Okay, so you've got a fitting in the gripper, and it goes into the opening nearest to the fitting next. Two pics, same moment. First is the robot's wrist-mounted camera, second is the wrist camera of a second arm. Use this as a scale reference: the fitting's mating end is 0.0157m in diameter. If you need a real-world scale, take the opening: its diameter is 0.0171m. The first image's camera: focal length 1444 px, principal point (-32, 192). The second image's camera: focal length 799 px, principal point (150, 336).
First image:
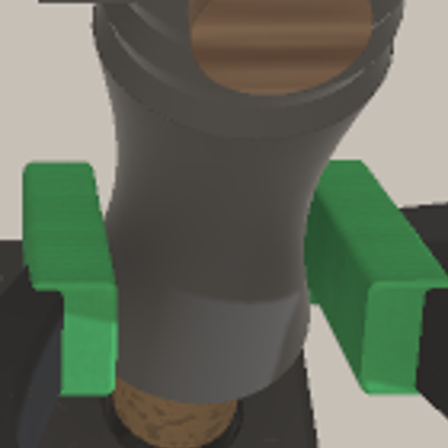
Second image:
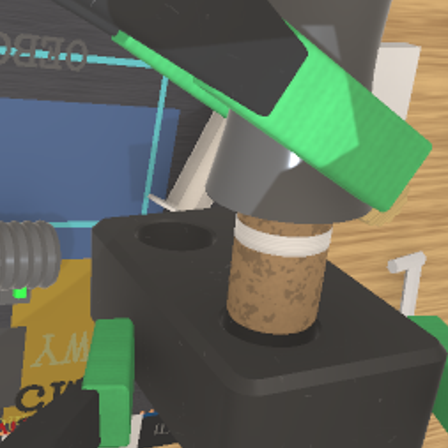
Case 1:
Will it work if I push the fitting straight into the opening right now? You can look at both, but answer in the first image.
Yes. It's lined up and straight, so guide it straight in.
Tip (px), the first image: (173, 396)
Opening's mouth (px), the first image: (172, 403)
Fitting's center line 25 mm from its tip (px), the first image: (193, 286)
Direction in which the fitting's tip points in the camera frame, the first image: [0.02, 0.61, 0.79]
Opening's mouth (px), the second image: (269, 321)
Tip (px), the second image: (270, 313)
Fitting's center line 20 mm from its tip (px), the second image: (286, 205)
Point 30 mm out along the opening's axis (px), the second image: (293, 155)
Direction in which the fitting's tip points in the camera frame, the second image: [-0.05, 0.87, 0.49]
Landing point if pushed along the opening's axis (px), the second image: (269, 321)
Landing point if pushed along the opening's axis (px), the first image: (172, 403)
